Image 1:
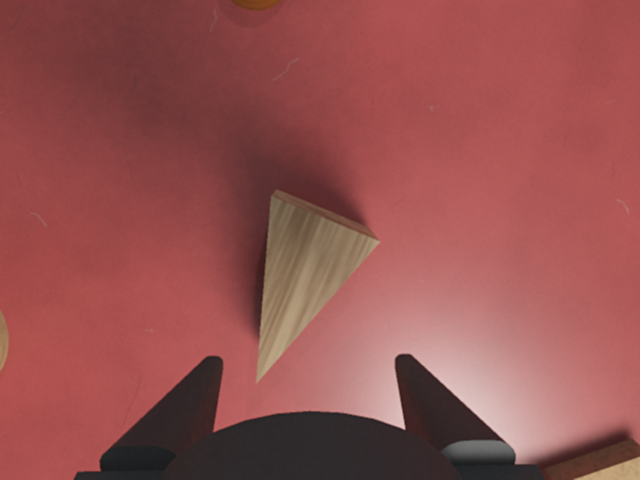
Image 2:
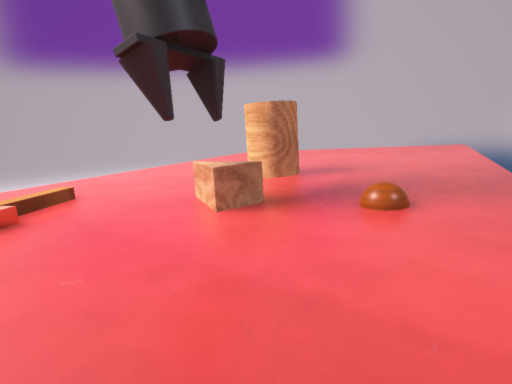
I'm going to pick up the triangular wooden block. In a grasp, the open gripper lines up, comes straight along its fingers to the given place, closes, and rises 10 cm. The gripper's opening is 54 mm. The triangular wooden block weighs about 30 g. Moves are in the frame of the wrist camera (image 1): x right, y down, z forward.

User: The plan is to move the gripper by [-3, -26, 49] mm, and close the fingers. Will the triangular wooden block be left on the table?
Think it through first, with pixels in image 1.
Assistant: Open fingertips: [240, 271] and [369, 270]
Their height above the table: 14 mm
Way in: clear.
The fingers overlap it by 20 mm from their tips.
Width at the pads: 30 mm
Once gripped, the pads press on it about 15° from head-on.
Weight: about 30 g
Center of mass: [302, 266]
The pads can hold that.
Answer: No

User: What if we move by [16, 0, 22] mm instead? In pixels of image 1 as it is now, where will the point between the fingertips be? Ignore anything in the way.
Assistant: [354, 346]

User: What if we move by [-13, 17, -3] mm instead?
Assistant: [267, 419]

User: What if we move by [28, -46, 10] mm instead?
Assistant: [392, 218]

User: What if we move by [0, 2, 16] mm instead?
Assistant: [310, 355]
